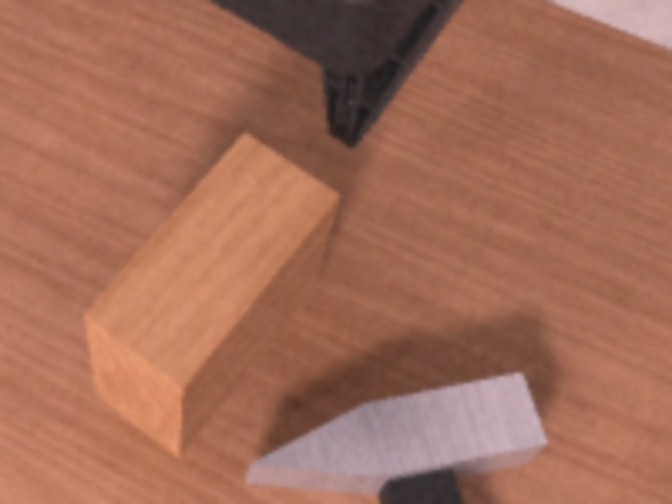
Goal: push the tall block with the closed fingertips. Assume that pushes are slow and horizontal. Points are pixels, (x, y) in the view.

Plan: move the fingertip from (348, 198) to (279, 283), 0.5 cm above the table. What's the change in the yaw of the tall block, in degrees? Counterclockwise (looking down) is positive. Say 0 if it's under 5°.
0
